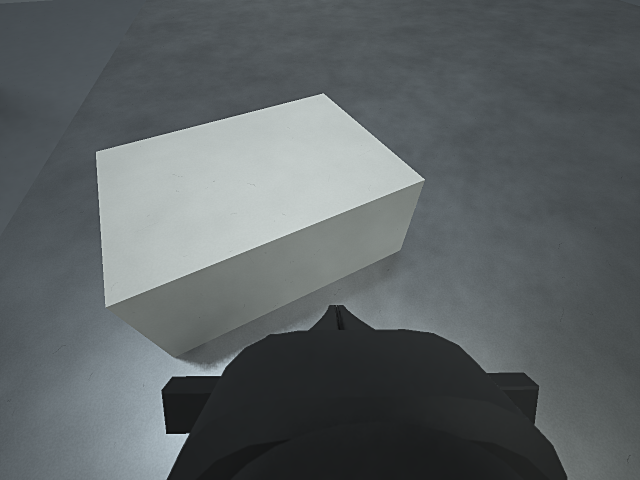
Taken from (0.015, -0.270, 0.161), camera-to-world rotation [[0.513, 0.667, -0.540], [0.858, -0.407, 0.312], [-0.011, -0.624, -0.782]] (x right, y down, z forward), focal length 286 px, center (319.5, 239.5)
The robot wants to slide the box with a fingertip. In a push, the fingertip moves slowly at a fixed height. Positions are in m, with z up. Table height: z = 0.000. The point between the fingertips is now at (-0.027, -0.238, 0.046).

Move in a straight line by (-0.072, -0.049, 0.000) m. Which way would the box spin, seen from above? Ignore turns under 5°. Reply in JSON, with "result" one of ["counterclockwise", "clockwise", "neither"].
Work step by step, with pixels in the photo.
The push goes from (336, 310) to (177, 243).
In the photo, it goes mostly left.
The center of mass is at (260, 204). Projected to the push's height, it's at (255, 186).
The push's line passes below the center of mass.
Pushing left, below the center of mass, turns it clockwise.
Answer: {"result": "clockwise"}
